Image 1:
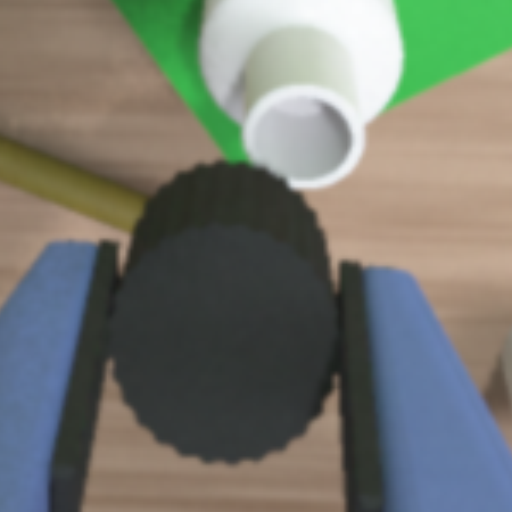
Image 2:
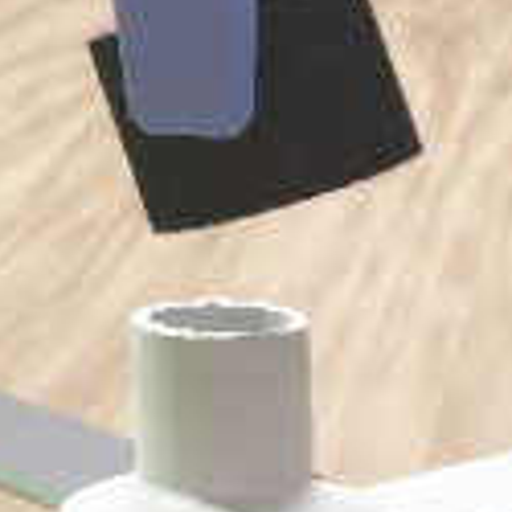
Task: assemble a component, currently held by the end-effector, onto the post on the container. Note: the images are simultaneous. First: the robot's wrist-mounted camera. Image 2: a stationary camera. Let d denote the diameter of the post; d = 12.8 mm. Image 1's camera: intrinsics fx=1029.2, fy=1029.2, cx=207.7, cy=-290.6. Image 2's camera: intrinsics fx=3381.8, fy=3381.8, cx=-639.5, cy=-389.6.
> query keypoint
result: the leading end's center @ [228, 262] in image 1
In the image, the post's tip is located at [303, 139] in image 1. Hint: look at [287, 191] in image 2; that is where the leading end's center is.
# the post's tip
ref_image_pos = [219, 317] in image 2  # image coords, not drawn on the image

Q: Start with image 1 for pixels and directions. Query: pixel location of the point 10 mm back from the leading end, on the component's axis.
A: [225, 316]
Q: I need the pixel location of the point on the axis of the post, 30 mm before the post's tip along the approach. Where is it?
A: [312, 395]
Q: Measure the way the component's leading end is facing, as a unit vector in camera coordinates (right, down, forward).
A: [0.05, 0.05, 1.00]
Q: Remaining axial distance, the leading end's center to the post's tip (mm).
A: 11 mm
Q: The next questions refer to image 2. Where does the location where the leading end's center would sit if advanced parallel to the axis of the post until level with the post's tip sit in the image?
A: [291, 342]
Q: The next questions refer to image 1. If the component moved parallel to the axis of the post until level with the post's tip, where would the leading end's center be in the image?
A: [233, 184]
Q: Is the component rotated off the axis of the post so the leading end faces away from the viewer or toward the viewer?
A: away
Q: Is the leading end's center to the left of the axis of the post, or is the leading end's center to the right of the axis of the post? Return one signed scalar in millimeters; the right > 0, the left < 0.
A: -7
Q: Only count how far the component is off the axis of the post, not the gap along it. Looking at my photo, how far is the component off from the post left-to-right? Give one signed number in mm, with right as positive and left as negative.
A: -7 mm
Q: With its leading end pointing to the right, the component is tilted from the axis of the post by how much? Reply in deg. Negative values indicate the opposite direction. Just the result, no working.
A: -1
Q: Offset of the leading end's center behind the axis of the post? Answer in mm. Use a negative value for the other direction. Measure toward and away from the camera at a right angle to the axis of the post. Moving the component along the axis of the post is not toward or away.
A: 6
